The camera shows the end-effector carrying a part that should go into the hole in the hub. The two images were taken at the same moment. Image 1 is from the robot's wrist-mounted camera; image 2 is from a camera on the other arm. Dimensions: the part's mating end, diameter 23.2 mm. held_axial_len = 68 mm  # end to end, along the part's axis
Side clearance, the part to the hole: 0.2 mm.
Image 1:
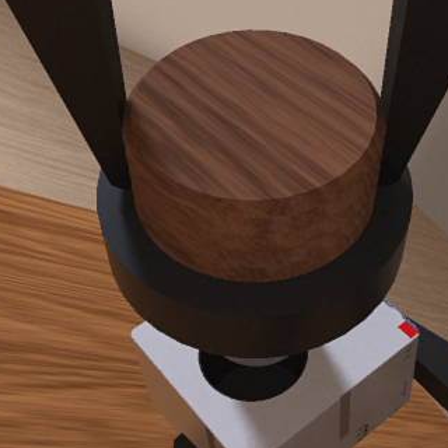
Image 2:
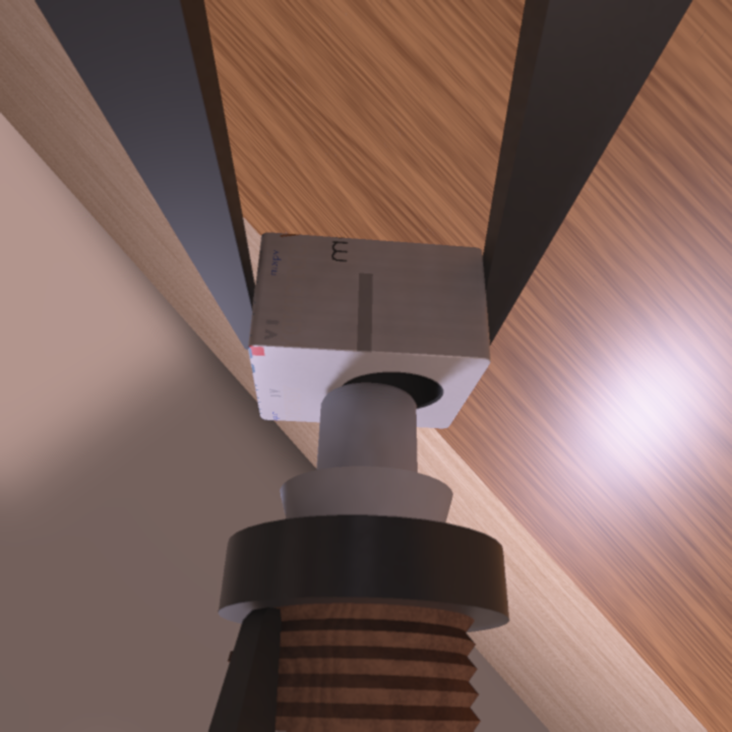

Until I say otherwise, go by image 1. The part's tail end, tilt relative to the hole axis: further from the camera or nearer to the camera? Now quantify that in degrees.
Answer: nearer, 3°
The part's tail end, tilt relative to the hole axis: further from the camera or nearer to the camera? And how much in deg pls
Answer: nearer, 3°
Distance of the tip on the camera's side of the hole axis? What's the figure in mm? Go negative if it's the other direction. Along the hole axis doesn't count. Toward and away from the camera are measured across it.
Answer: -6.9
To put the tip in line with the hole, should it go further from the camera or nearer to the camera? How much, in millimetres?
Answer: nearer, 6.9 mm
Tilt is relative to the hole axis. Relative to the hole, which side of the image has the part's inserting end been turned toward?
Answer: Left
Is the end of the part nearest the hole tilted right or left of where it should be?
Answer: left
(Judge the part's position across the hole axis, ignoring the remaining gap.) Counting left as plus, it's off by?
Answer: -1.5 mm
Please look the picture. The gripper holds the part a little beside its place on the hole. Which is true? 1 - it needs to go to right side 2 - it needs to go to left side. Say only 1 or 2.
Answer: 2
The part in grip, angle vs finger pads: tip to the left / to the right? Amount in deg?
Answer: 0°
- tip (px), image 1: [256, 323]
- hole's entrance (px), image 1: [253, 352]
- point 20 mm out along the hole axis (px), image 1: [246, 298]
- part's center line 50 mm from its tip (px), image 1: [254, 177]
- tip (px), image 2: [368, 404]
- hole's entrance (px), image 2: [391, 393]
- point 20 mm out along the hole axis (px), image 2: [391, 476]
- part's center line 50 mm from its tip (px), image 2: [363, 627]
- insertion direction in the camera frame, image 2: [0.02, -0.90, 0.43]
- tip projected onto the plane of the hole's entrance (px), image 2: [368, 399]
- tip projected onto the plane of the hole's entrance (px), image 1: [256, 325]
